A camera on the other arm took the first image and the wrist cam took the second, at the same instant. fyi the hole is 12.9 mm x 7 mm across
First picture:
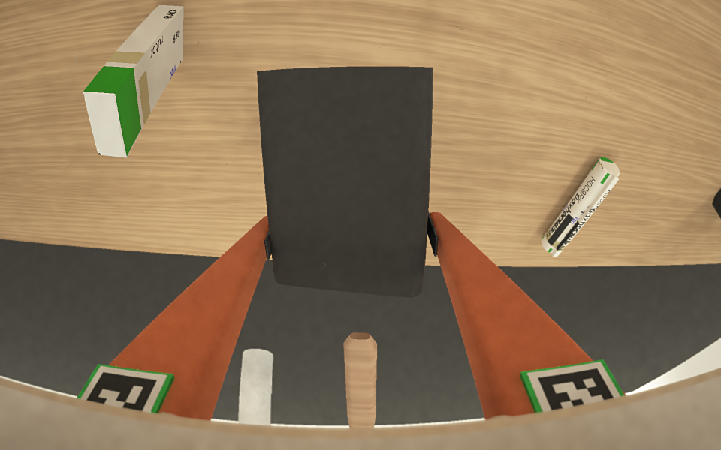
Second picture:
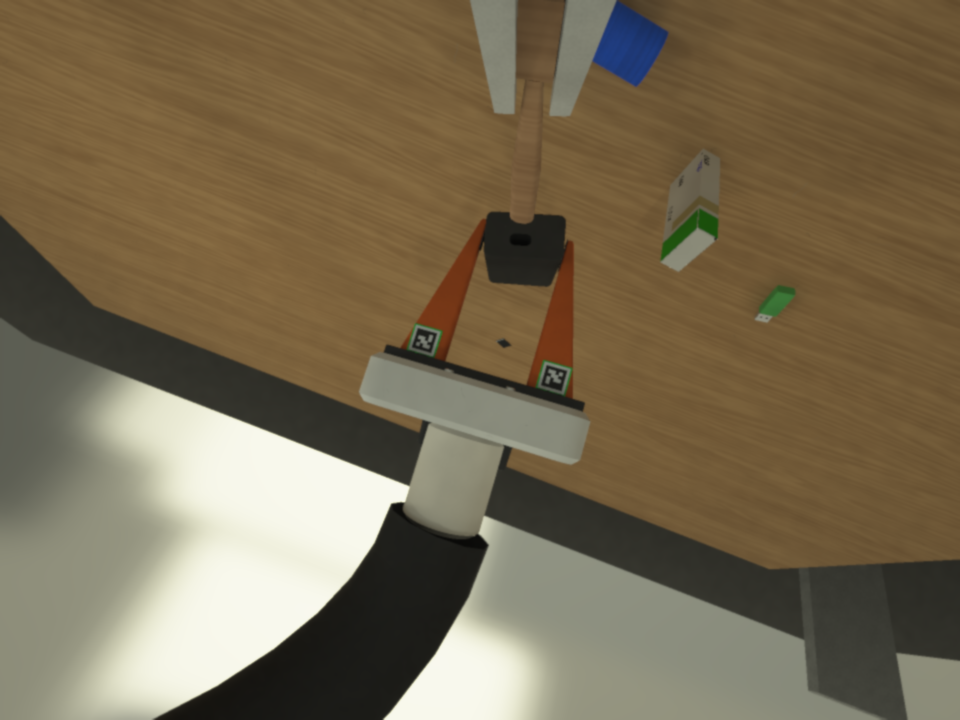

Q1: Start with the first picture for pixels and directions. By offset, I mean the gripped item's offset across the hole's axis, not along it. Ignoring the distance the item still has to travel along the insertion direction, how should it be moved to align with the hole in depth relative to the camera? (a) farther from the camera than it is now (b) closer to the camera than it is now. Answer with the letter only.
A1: b
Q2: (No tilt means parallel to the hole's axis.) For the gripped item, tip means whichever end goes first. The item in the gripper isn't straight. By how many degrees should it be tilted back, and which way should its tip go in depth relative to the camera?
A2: 3°, tip away from the camera
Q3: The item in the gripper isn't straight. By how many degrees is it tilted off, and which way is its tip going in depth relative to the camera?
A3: 3°, tip toward the camera
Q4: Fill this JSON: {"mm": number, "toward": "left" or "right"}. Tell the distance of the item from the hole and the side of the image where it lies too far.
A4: {"mm": 0.6, "toward": "right"}
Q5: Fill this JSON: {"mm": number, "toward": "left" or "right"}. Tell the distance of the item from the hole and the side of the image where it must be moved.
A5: {"mm": 0.6, "toward": "left"}
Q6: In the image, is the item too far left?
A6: No
